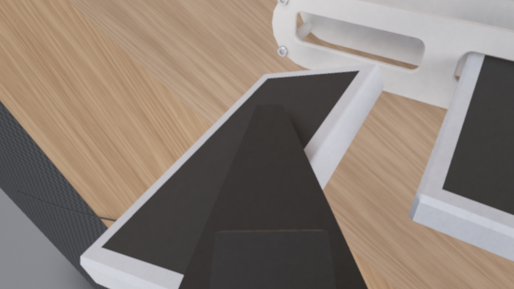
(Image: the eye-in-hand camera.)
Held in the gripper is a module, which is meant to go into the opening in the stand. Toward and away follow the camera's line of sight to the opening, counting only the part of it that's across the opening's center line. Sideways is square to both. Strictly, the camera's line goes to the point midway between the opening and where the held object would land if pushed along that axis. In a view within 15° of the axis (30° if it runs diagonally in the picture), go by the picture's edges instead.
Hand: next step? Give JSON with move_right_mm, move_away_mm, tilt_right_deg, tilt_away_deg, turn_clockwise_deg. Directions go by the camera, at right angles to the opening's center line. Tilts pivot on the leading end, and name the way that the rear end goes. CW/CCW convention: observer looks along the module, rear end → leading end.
{"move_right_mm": 0.8, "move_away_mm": -7.7, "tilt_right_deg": 0, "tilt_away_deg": 0, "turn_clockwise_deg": 23}
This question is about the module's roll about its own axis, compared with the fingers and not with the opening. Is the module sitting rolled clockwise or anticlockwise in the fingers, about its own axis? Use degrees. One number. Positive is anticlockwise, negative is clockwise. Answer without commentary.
23
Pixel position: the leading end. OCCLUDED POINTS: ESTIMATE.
(320, 79)
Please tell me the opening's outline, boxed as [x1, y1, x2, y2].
[294, 13, 421, 71]
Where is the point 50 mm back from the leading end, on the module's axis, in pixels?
(248, 167)
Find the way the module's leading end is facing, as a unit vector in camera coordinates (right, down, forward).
[0.49, -0.58, 0.65]
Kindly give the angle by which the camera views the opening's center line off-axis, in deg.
33°
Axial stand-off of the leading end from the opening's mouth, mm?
21.1 mm
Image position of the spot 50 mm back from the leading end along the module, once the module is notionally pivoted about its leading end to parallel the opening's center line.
(248, 167)
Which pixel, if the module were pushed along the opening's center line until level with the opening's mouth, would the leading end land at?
(341, 53)
